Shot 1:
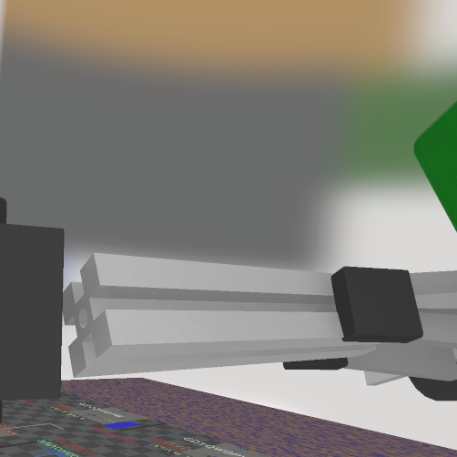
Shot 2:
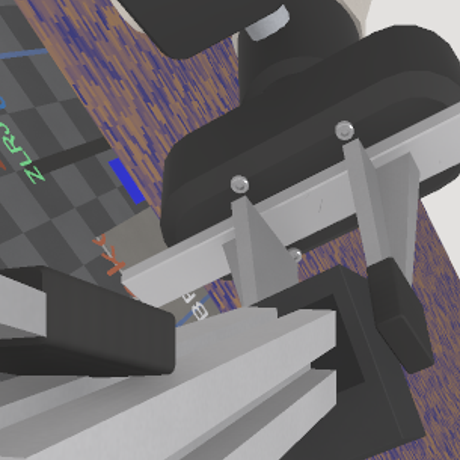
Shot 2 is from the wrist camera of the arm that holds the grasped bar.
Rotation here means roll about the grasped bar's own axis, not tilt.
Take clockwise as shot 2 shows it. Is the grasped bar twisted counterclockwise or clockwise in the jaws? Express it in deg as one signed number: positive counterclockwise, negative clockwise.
-4
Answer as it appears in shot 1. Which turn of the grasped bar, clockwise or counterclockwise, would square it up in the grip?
clockwise
